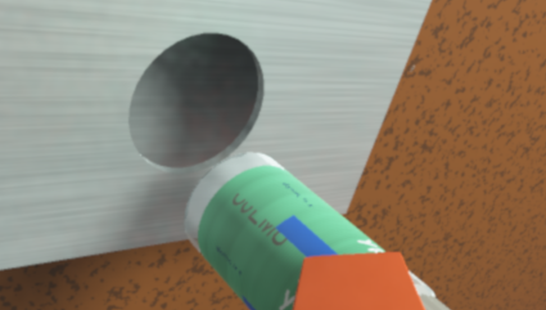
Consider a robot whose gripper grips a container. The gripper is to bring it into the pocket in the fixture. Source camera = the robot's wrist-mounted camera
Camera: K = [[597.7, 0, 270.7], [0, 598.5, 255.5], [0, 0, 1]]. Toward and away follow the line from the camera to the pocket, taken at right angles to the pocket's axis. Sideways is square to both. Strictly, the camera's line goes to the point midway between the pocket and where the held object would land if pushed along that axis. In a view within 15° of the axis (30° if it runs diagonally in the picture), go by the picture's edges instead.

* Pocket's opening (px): (200,108)
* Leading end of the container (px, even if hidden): (232,201)
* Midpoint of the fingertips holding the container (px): (352,308)
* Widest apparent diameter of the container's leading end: 99 px
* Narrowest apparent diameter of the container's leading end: 69 px
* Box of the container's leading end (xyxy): [187, 156, 272, 242]
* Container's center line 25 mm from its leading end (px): (289,257)
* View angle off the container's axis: 46°
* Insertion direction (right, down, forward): [-0.54, -0.61, 0.58]
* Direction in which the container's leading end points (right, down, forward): [-0.56, -0.56, 0.61]
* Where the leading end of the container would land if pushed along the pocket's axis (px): (207,174)
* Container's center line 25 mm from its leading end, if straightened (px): (288,262)
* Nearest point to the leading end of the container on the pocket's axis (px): (226,134)

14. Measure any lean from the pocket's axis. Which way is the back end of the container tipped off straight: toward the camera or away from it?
The back end is tipped toward the camera.

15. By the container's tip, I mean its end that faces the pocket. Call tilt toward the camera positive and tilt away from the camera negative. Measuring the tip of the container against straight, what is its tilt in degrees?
-2°

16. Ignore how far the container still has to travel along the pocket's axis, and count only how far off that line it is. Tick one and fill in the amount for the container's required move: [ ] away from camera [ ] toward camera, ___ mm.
Toward camera, 17.3 mm
